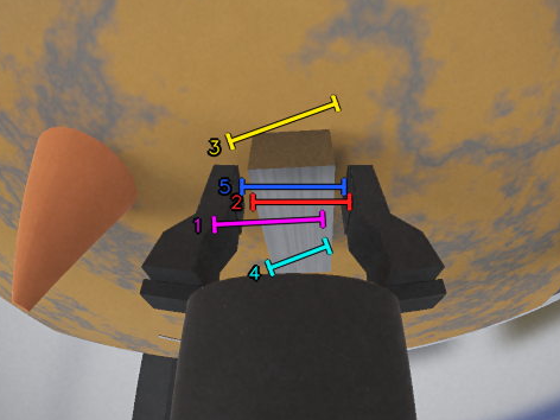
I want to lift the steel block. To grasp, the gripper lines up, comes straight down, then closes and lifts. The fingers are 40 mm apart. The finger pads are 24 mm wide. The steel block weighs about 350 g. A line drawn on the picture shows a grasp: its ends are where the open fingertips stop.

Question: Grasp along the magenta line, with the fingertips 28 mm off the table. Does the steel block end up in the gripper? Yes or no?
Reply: No
